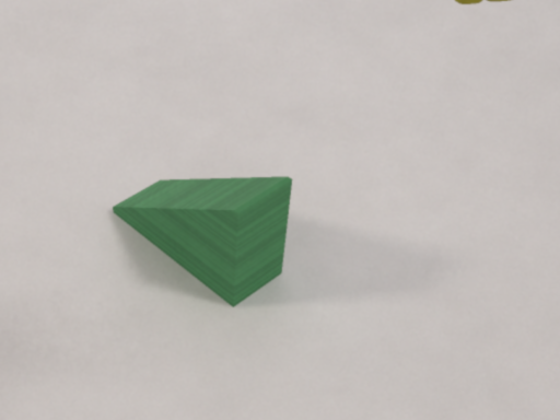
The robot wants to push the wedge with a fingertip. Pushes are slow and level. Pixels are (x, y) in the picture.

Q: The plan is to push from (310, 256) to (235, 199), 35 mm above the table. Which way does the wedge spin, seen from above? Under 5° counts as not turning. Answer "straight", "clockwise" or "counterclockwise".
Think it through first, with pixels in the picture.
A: In the picture, it goes mostly left.
The center of mass is at (212, 225). Projected to the push's height, it's at (213, 183).
The push's line passes through the center of mass.
Pushing left, through the center of mass, slides it with almost no turn.
Answer: straight
